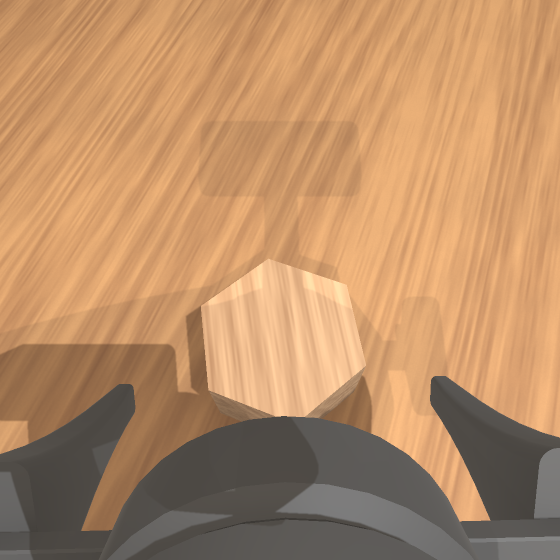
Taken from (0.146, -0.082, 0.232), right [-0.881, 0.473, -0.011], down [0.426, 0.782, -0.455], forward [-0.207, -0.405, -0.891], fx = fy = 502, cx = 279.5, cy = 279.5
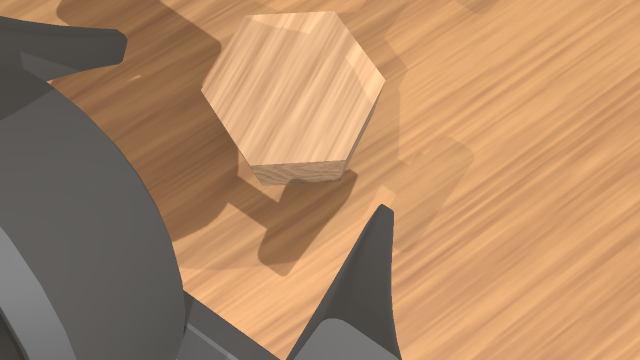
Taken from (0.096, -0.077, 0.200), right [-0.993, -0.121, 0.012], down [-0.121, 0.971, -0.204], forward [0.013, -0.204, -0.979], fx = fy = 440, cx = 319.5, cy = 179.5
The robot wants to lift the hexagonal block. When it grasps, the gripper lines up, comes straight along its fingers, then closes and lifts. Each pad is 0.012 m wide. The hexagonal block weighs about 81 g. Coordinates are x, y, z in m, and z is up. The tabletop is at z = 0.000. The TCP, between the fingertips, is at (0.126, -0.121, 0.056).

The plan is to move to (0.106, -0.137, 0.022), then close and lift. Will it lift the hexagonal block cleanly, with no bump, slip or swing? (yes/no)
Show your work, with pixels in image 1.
Open fingertips: (185, 364) and (425, 358)
Their height above the table: 0.022 m
Way in: clear.
The fingers overlap it by 0.028 m from their tips.
Width at the pads: 0.064 m
Once gripped, the pads press on it head-on.
Weight: about 81 g
Center of mass: (281, 351)
The pads can hold that.
Answer: yes

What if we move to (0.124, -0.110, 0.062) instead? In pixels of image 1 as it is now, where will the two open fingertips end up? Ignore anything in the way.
(148, 421) and (460, 413)

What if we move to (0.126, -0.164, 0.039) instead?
(108, 317) and (358, 311)

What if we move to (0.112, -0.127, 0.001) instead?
(189, 402) and (415, 396)

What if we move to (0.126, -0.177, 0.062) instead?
(79, 267) and (348, 261)

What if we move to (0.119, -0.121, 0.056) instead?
(152, 388) and (446, 381)

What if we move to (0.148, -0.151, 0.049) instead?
(56, 361) and (329, 355)

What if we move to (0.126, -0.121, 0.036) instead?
(149, 411) and (417, 404)
